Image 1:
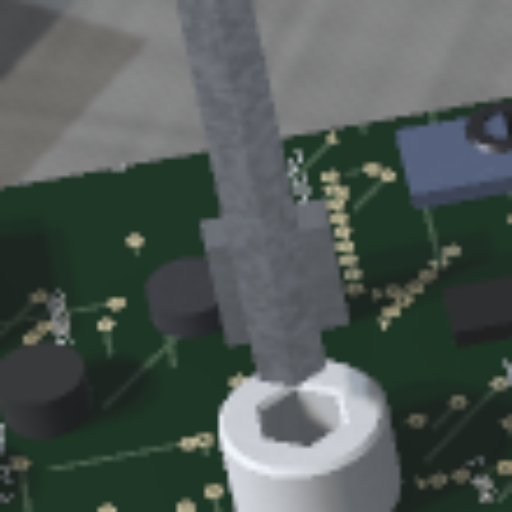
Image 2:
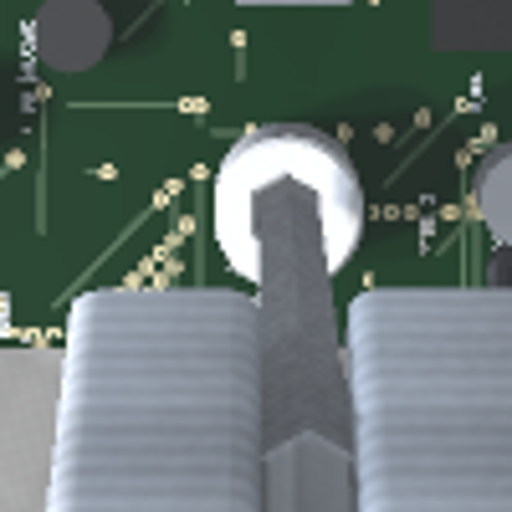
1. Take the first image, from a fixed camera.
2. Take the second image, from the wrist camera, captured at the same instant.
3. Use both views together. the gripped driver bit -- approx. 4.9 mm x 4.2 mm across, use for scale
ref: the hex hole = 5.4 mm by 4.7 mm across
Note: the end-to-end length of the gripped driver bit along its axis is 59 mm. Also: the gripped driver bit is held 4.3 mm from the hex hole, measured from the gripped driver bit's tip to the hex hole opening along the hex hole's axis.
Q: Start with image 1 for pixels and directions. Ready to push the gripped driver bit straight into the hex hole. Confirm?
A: Yes. It's lined up and straight, so guide it straight in.
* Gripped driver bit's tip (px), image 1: (290, 364)
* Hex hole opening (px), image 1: (302, 413)
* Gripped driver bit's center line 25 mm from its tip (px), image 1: (226, 57)
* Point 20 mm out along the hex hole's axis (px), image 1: (251, 176)
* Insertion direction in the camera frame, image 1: [-0.03, 0.67, 0.74]
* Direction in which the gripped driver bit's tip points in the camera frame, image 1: [-0.03, 0.67, 0.74]
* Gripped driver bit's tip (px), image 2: (289, 226)
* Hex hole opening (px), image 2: (288, 214)
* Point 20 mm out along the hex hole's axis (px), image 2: (293, 276)
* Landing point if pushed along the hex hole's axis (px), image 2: (288, 214)
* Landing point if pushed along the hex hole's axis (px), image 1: (301, 413)
